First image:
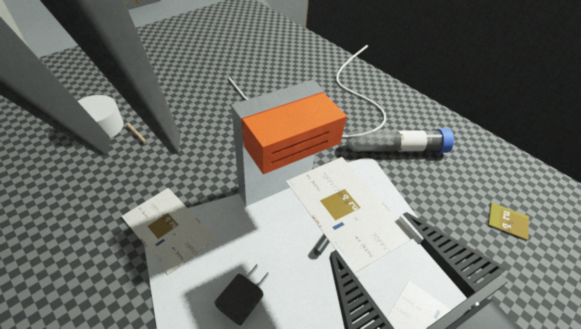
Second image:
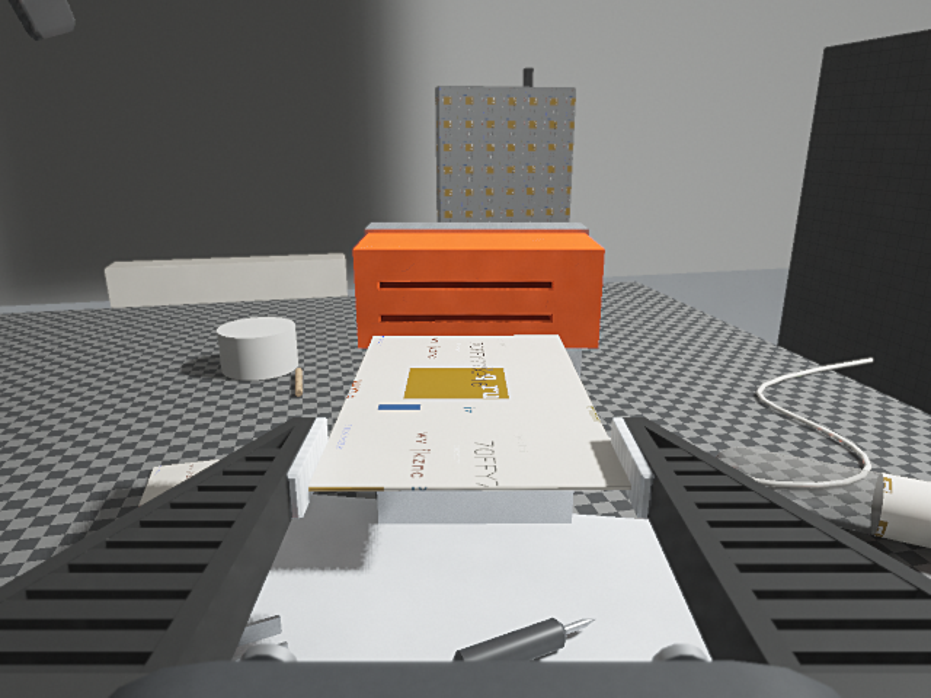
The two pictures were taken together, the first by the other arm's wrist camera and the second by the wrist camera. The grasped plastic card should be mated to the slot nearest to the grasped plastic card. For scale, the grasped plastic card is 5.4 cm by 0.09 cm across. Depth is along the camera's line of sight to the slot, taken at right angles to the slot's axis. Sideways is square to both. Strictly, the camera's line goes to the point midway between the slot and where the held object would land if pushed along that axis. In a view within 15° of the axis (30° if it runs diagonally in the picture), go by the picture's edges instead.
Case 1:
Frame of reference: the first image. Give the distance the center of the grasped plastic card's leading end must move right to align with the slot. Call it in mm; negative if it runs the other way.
-0.2

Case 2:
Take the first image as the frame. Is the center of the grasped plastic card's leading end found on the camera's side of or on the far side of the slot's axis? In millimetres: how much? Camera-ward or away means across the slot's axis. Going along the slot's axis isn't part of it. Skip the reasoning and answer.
Camera's side, 0.4 mm

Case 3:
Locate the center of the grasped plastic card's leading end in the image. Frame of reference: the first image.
[314, 168]

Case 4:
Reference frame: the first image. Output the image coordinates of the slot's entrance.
[300, 151]

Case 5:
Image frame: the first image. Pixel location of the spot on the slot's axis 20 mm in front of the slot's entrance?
[313, 167]

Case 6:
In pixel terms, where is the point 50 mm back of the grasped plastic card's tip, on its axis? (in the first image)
[352, 215]

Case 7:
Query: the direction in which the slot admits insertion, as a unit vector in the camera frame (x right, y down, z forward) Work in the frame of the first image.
[-0.51, -0.66, 0.55]

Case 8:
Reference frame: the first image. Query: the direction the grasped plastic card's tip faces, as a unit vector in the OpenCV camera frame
[-0.51, -0.66, 0.55]

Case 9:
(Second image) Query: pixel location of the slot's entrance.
[465, 318]

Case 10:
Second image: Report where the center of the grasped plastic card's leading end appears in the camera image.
[466, 336]

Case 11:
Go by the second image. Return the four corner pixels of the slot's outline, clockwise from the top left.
[381, 315], [550, 315], [549, 321], [381, 321]

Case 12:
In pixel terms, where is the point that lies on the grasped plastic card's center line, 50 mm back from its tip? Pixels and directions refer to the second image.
[467, 404]

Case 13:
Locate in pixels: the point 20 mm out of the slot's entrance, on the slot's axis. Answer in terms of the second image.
[466, 336]

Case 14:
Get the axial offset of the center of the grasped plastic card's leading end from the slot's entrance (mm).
21.8 mm

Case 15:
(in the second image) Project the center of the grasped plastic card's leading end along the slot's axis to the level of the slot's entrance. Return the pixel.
[465, 317]

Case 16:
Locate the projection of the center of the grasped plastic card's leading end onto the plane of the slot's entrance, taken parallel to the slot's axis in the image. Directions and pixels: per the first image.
[300, 151]
